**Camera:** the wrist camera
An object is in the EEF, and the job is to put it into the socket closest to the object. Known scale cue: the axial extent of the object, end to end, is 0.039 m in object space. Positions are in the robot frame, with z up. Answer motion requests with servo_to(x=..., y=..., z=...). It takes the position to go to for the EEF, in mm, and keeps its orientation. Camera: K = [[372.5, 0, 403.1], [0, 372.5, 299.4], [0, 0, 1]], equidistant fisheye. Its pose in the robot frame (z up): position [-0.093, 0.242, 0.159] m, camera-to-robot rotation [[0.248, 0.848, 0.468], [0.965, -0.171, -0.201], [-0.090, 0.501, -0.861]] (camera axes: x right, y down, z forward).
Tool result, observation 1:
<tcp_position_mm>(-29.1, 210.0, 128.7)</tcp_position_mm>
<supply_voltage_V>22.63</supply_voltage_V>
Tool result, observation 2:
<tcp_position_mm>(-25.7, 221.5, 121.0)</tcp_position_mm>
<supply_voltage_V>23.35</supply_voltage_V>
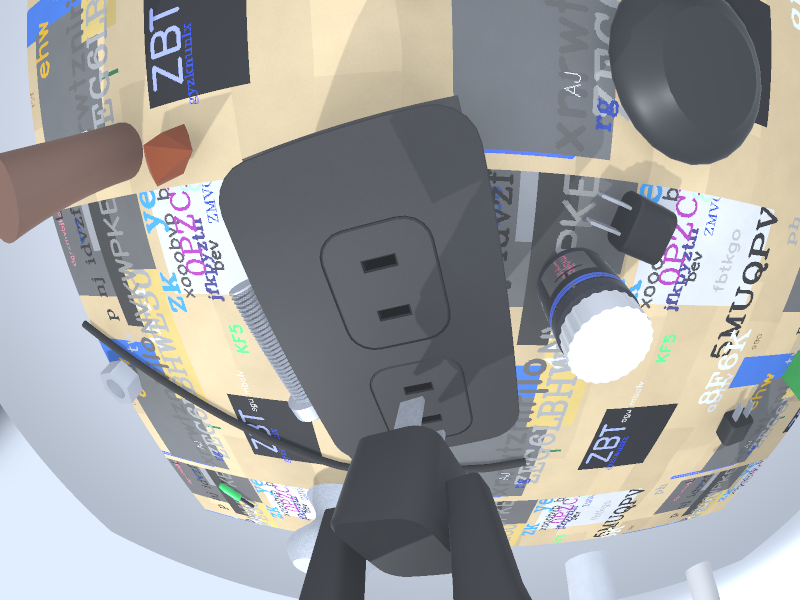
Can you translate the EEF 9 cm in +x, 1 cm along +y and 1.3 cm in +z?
servo_to(x=64.3, y=231.5, z=134.0)
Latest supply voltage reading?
23.35 V
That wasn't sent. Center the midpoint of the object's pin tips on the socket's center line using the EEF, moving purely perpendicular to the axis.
servo_to(x=-24.2, y=221.5, z=121.0)
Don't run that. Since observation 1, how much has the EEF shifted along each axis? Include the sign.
(3.4, 11.5, -7.7)
